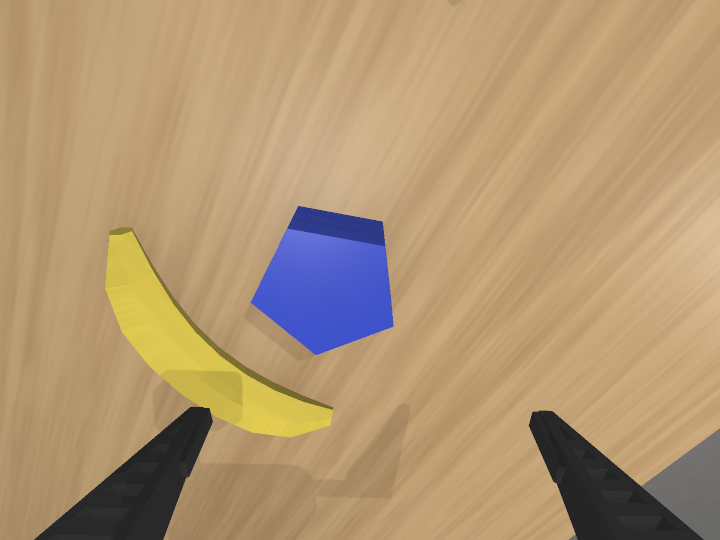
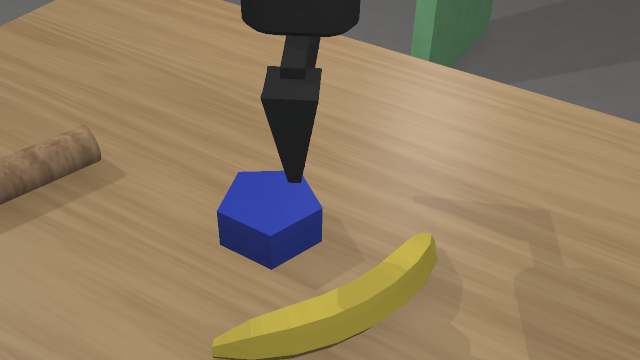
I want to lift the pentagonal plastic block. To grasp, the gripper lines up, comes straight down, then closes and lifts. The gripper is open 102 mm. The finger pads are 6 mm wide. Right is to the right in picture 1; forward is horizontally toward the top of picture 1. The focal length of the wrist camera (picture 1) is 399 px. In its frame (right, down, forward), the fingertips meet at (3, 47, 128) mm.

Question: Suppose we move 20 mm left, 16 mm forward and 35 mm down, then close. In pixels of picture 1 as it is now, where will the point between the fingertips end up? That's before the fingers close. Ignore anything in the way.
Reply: (316, 312)

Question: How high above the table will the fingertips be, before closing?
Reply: 37 mm

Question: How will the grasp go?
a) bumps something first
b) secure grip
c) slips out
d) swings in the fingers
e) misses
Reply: e

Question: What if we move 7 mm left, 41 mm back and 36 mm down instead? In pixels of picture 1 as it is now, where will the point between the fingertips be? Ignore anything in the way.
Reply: (352, 417)

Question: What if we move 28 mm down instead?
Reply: (369, 358)

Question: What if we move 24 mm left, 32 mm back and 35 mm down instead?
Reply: (312, 405)

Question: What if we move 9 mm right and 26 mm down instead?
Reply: (394, 362)

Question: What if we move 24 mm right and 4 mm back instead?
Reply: (442, 425)

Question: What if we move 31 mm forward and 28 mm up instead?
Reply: (371, 413)

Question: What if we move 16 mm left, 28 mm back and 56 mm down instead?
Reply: (334, 365)

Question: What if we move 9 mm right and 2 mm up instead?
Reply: (396, 422)
